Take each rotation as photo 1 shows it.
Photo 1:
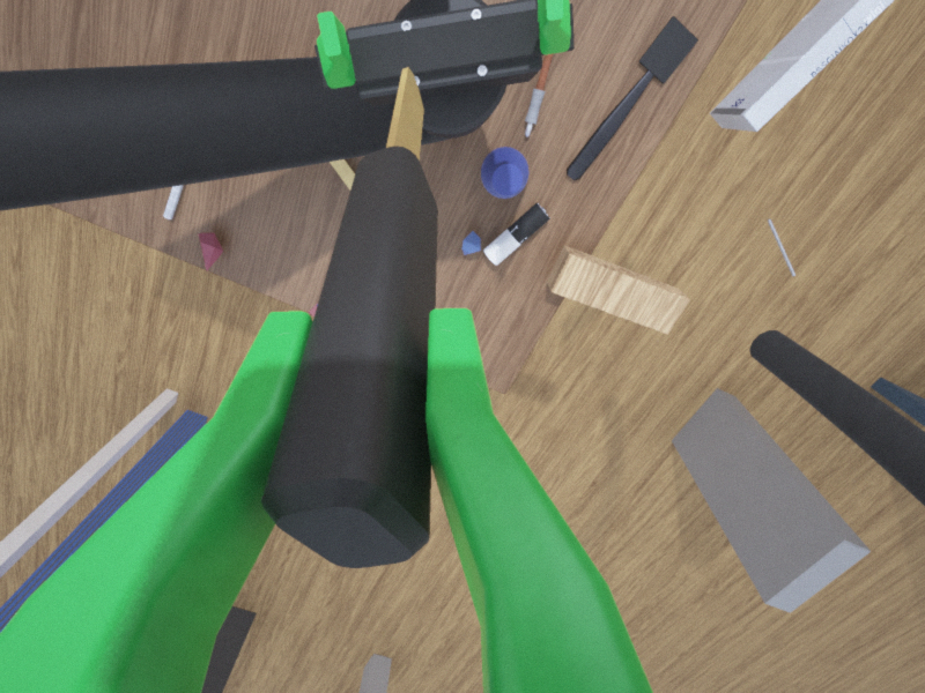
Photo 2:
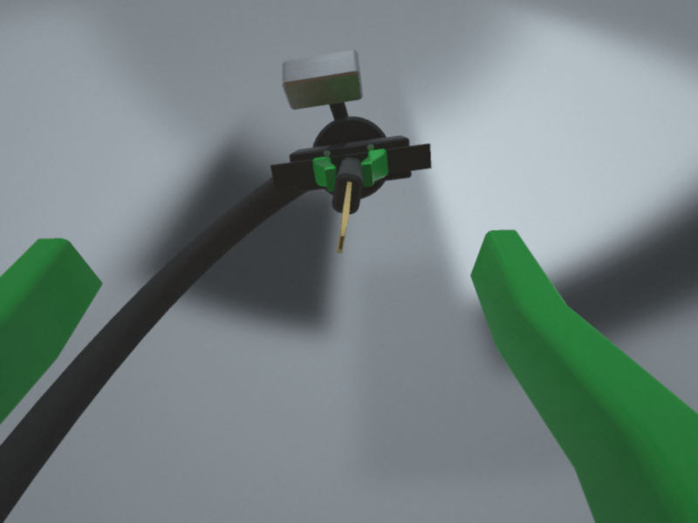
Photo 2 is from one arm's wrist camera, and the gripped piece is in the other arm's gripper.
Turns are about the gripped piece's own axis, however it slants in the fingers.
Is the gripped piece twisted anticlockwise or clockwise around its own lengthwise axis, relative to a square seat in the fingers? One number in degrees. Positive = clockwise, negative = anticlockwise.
-18
